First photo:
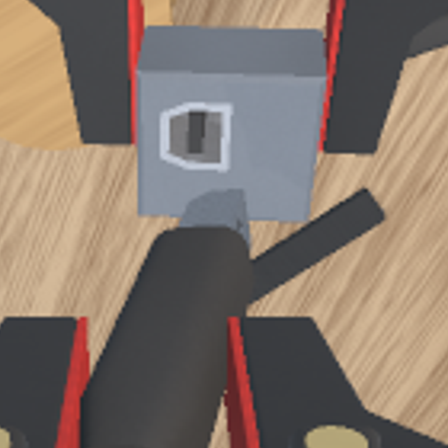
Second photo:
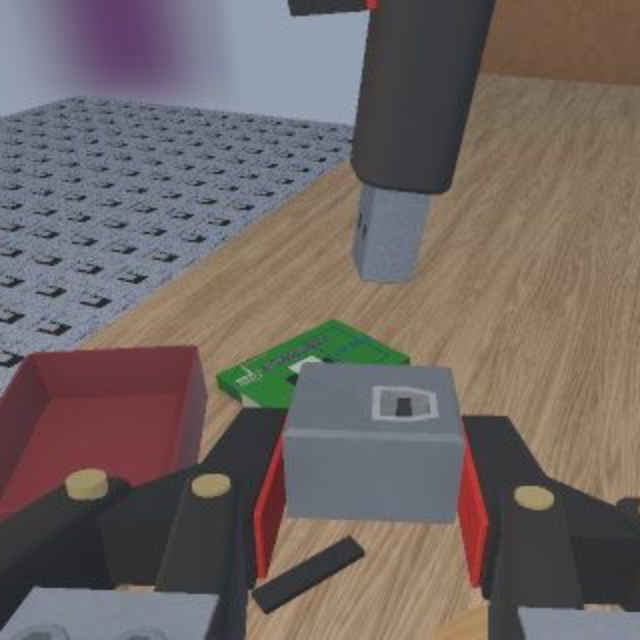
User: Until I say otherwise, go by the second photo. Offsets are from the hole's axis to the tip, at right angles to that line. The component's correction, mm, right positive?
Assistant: 4.3 mm
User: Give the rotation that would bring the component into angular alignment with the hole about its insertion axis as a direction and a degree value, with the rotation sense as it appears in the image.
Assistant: clockwise 12 deg
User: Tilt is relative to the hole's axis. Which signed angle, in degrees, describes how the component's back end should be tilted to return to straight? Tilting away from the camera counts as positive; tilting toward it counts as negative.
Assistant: +6°
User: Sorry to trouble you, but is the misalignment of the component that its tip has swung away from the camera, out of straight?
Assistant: Yes
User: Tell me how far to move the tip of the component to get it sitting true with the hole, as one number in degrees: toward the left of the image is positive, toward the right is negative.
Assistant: -8°
